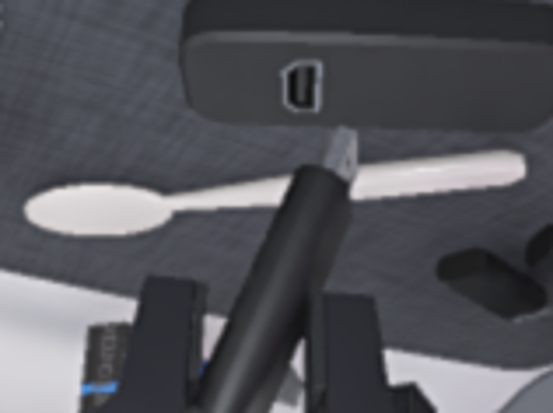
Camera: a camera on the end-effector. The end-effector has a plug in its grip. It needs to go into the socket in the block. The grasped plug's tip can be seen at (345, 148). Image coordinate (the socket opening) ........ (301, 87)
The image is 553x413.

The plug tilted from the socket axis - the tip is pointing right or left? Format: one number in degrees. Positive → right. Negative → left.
20.4
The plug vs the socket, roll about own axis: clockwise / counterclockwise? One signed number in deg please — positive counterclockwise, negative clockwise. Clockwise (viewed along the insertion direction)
6.6
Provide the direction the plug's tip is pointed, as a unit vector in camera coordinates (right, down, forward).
[0.40, -0.84, 0.37]
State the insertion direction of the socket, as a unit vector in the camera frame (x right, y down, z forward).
[0.05, -0.91, 0.42]
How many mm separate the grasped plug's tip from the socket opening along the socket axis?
12.6 mm
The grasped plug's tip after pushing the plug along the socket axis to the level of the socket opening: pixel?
(344, 85)
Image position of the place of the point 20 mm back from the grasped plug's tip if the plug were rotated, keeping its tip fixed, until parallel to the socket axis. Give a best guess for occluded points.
(344, 258)
